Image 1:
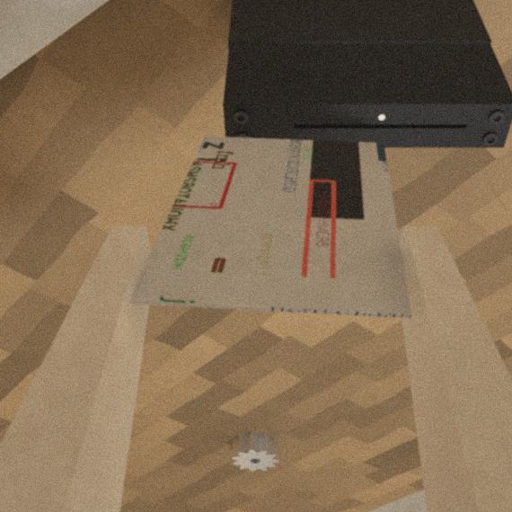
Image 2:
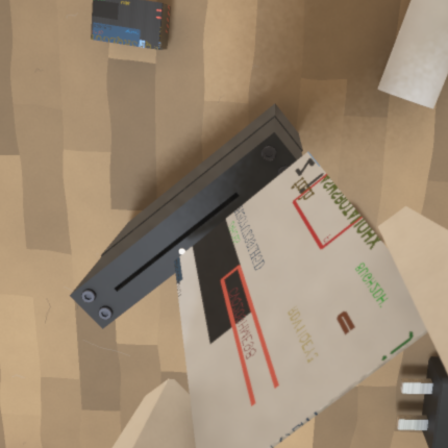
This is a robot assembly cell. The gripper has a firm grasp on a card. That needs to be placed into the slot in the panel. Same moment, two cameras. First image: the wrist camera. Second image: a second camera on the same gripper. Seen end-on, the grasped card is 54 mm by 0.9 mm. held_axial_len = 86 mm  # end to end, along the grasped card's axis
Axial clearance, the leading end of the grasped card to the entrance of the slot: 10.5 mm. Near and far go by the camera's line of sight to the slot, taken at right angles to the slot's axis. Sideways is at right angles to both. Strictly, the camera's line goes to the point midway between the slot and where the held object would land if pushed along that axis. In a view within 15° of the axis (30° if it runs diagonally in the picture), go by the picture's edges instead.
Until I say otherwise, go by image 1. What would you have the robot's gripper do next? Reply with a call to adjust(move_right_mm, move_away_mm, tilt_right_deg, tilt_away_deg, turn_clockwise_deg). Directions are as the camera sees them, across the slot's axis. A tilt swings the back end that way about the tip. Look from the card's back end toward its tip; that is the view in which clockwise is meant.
adjust(26.9, 6.3, 2, 15, 0)
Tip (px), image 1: (293, 140)
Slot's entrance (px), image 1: (380, 126)
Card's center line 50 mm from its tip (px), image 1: (281, 219)
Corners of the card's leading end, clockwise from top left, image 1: (209, 136), (379, 142), (378, 145), (210, 139)
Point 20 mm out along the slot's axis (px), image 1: (387, 166)
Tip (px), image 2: (240, 207)
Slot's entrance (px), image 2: (175, 243)
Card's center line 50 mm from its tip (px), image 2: (275, 297)
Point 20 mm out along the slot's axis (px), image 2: (163, 265)
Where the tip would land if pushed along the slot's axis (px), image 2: (242, 198)
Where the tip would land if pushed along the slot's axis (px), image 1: (293, 120)
